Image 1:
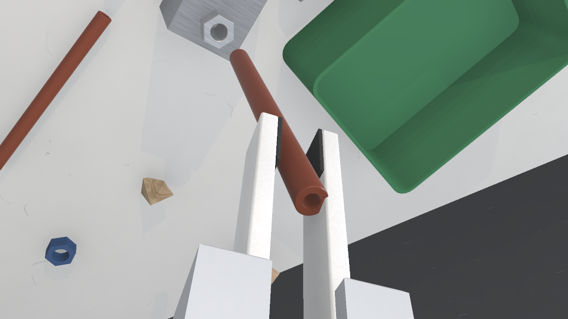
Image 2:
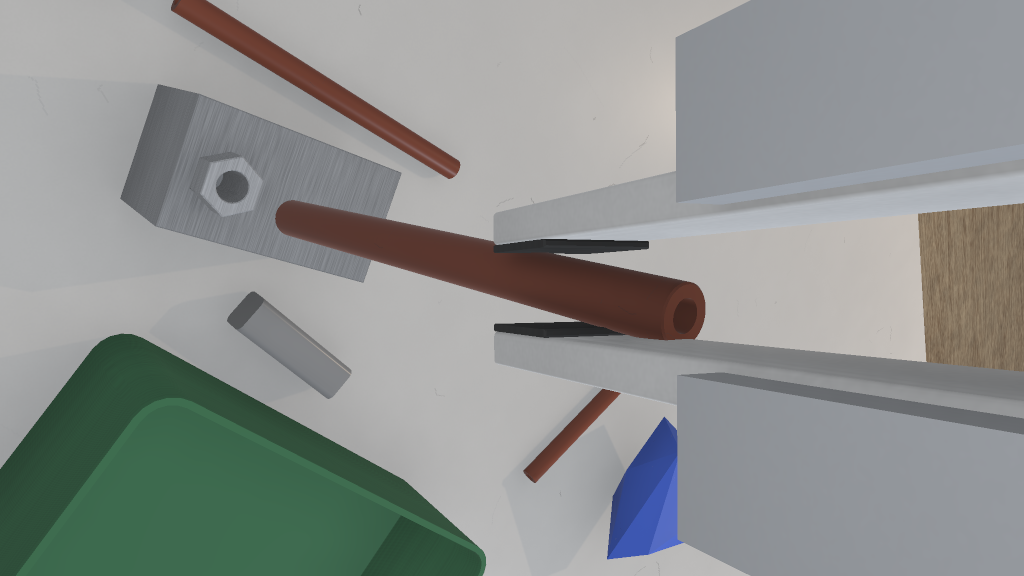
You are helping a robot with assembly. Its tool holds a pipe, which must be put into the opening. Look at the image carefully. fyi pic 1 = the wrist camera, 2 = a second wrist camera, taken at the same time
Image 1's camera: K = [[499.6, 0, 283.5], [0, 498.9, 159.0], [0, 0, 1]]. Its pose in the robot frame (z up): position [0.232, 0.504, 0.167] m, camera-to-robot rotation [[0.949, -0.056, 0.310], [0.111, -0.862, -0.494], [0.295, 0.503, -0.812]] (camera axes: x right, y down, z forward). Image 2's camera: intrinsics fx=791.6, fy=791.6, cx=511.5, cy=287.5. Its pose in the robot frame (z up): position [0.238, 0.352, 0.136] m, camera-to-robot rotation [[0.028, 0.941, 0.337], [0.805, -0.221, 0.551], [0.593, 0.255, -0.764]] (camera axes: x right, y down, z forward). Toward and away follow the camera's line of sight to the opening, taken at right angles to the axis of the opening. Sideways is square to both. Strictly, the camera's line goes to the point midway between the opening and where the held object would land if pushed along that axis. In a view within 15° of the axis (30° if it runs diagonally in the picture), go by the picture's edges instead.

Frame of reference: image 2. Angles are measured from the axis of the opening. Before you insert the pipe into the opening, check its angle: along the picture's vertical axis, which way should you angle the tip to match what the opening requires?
Up
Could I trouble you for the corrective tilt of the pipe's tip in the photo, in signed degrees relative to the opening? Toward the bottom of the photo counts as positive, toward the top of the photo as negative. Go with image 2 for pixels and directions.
-5.2°
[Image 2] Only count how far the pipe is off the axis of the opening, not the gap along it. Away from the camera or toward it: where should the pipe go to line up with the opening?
Toward it
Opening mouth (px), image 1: (219, 32)
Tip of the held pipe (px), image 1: (239, 58)
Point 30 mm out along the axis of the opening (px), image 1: (230, 49)
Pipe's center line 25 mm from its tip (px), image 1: (247, 74)
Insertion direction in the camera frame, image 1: [-0.30, -0.50, 0.81]
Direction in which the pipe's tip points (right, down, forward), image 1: [-0.22, -0.47, 0.86]
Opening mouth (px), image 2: (232, 186)
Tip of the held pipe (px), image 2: (292, 218)
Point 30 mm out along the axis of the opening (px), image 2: (268, 204)
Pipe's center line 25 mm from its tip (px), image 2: (336, 229)
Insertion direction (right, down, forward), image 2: [-0.59, -0.26, 0.76]
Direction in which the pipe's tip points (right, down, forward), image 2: [-0.63, -0.17, 0.76]
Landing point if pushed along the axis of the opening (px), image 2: (236, 190)
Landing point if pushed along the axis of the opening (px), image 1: (221, 31)
